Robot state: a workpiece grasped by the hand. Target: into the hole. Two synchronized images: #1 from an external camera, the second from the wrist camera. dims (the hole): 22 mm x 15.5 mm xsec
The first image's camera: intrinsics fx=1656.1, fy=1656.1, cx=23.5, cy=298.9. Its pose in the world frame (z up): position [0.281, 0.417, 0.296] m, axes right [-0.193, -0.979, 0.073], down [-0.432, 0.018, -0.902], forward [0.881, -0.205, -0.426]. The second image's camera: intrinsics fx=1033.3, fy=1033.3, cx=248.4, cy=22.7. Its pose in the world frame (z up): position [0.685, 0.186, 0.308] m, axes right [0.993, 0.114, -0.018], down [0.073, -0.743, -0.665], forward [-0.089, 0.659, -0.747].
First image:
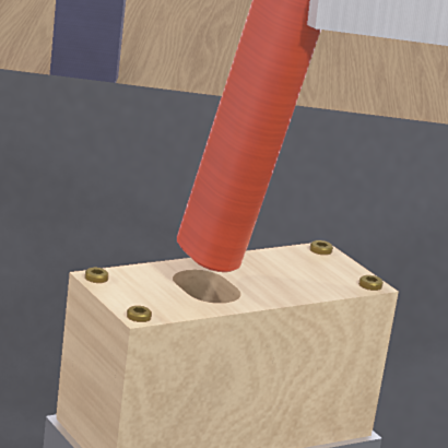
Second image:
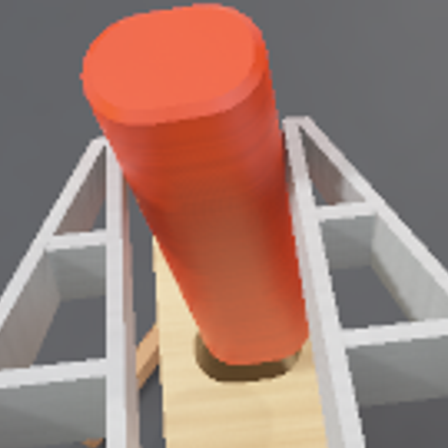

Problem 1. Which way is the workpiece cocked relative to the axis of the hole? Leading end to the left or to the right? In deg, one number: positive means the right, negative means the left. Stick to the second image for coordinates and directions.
5
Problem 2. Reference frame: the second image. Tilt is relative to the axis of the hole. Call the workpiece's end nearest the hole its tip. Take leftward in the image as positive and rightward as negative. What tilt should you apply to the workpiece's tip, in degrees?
5°
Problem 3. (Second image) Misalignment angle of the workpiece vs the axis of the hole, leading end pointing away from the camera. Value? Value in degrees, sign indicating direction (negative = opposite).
8
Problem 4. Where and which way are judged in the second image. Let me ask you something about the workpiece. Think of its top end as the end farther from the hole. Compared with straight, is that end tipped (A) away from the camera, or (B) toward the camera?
B
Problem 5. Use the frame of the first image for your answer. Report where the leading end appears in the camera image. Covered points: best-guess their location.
(207, 255)
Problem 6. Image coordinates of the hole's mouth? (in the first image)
(206, 286)
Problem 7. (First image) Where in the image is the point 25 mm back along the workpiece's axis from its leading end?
(234, 173)
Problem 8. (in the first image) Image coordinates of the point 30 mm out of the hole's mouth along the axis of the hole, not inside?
(220, 183)
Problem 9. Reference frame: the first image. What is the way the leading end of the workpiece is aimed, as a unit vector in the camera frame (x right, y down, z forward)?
[-0.24, 0.86, 0.45]
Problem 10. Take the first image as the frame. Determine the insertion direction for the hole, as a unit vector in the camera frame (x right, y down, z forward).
[-0.07, 0.90, 0.43]
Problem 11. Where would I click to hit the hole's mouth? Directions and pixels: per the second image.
(247, 344)
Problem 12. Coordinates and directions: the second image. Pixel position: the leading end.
(257, 325)
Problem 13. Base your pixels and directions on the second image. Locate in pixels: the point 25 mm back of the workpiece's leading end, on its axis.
(243, 282)
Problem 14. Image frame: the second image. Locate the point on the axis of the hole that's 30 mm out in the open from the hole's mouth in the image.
(244, 271)
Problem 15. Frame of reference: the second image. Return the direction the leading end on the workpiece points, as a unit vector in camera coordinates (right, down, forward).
[0.10, 0.54, 0.83]
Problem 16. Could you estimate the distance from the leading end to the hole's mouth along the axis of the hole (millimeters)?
8
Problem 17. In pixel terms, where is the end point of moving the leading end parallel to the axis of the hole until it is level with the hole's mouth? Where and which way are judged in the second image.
(257, 344)
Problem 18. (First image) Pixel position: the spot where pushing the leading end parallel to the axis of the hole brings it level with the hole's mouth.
(203, 283)
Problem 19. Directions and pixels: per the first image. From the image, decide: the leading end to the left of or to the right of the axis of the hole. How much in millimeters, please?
1 mm left
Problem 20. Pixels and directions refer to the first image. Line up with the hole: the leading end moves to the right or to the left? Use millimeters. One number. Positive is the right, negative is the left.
1
